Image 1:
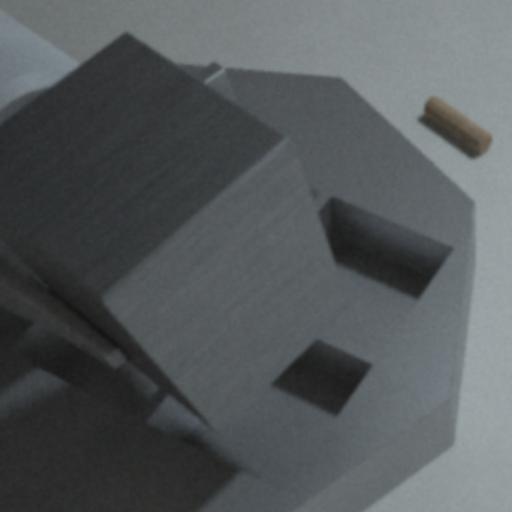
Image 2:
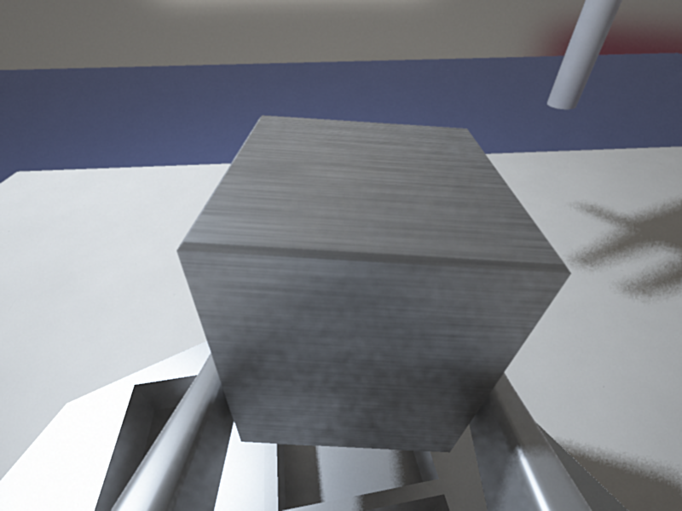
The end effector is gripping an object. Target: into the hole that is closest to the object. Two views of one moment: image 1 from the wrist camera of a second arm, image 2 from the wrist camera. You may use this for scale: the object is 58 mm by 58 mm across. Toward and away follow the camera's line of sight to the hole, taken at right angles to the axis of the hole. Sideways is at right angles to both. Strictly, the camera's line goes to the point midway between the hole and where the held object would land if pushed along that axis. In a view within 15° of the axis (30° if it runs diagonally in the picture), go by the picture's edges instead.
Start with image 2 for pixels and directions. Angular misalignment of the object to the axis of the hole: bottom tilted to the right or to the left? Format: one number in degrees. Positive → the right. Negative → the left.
-4
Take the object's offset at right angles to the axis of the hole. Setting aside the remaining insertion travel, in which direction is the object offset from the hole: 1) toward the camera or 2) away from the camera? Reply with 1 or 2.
1
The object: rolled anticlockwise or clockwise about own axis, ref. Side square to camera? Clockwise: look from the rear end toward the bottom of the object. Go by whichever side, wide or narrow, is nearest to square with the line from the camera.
Anticlockwise
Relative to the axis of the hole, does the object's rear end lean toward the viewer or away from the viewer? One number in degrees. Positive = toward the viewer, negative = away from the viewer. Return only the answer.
0
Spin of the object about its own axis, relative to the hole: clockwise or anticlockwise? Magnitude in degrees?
11 deg clockwise
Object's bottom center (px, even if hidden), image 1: (222, 320)
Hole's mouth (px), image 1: (262, 392)
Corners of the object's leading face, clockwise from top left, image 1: (96, 333), (224, 221), (346, 307), (220, 432)
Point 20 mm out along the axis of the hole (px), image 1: (247, 363)
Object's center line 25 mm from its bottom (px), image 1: (191, 272)
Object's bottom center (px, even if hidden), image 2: (346, 357)
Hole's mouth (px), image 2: (346, 413)
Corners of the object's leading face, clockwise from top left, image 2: (278, 293), (416, 301), (444, 450), (245, 440)
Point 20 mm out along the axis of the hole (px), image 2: (346, 390)
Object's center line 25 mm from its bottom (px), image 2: (352, 309)
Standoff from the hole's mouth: 44.4 mm
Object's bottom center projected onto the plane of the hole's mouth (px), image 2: (346, 415)
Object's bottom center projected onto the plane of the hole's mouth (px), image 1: (260, 391)
